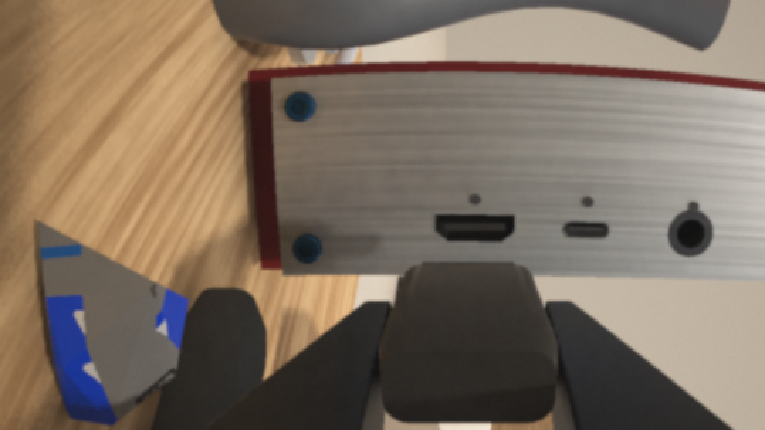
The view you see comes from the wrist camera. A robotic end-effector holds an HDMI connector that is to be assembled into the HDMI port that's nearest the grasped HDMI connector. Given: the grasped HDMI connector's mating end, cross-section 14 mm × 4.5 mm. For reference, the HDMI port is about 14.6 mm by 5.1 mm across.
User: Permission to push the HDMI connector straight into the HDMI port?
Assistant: No. Move the HDMI connector 0.13 cm to the right and 0.27 cm toward the top of the picture. Then slide it straight in.
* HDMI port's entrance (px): (475, 228)
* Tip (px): (468, 275)
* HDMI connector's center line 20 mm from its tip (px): (468, 317)
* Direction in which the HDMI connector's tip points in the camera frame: [0.00, -0.35, 0.94]
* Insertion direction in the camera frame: [0.00, -0.38, 0.93]
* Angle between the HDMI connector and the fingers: 20.0 deg

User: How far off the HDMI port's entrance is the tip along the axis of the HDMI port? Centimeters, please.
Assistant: Unclear from nearly end-on: roughly 1.90 to 3.10 cm. A side view would help.
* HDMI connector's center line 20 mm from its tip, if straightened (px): (467, 322)
